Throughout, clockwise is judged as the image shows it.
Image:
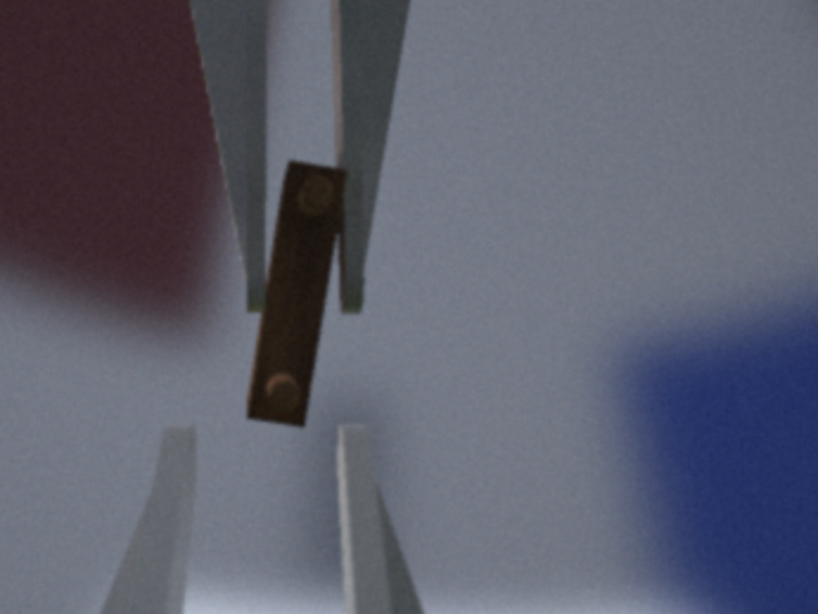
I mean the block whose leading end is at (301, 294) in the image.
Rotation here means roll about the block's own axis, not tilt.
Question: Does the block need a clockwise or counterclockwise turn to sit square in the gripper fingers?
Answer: counterclockwise

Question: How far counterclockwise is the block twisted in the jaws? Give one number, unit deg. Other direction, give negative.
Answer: -8.7
